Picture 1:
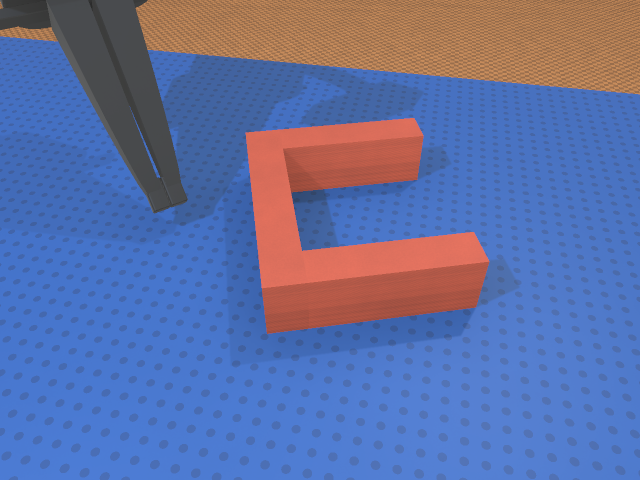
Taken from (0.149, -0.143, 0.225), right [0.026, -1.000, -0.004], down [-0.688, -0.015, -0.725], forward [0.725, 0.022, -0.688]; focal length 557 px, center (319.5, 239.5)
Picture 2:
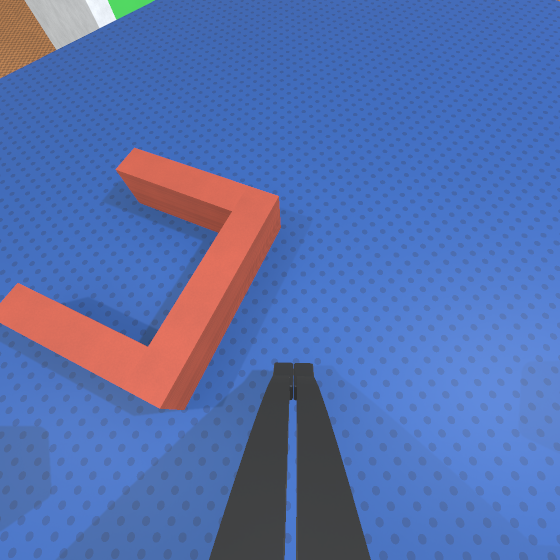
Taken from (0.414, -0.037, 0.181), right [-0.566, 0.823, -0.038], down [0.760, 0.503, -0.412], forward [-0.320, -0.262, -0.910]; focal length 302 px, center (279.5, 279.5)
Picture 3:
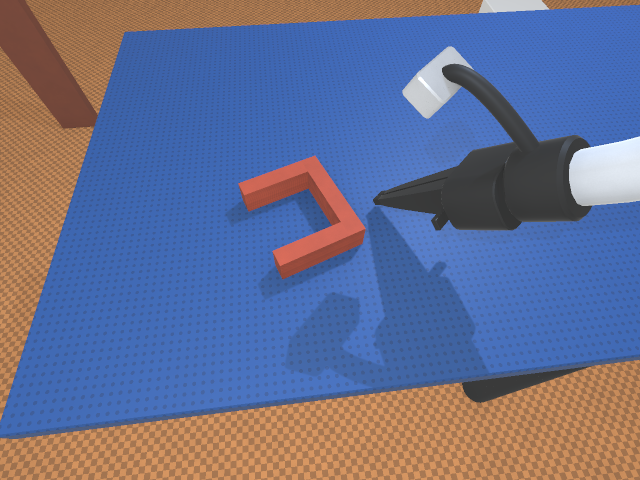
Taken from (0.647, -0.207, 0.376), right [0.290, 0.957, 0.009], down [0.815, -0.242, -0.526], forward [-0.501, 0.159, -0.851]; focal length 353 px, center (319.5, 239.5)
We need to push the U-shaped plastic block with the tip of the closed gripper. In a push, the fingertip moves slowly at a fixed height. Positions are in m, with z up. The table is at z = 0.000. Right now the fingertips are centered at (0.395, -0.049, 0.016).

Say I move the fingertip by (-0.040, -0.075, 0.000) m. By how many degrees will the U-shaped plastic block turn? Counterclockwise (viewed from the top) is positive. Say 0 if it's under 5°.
17

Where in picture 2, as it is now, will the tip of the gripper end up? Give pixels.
(230, 247)

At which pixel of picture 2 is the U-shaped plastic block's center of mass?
(173, 272)

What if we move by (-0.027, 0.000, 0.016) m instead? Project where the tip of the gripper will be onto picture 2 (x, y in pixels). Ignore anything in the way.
(322, 319)

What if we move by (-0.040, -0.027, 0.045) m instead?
(292, 245)
